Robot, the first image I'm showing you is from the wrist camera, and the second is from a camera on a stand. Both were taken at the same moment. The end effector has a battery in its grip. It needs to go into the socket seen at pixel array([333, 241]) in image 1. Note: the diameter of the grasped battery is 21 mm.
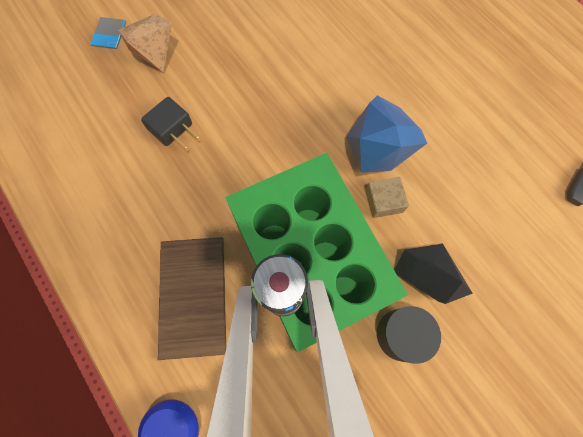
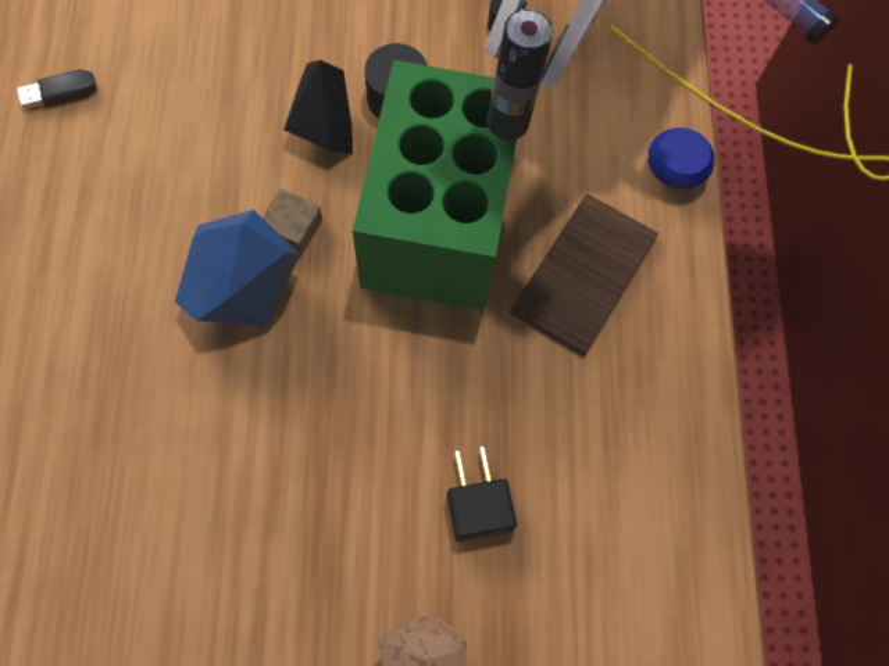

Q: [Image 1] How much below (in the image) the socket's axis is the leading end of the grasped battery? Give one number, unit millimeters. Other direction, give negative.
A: 32

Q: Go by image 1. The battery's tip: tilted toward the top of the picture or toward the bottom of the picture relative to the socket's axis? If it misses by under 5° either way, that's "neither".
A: neither

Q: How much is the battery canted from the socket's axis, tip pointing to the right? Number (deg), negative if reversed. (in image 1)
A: 1

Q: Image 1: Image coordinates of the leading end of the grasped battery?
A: (283, 296)

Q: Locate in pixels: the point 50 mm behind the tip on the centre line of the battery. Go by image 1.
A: (280, 287)

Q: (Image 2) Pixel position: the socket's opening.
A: (421, 144)

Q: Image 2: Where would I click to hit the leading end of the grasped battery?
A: (508, 122)

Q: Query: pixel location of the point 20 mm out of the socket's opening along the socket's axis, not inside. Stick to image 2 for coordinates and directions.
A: (422, 122)

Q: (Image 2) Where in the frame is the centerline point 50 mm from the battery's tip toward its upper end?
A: (522, 58)

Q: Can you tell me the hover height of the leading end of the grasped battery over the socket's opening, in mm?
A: 7 mm

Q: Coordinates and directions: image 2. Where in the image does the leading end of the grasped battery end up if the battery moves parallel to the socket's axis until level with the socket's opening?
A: (506, 130)

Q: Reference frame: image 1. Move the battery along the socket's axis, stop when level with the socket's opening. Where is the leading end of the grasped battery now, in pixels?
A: (283, 297)
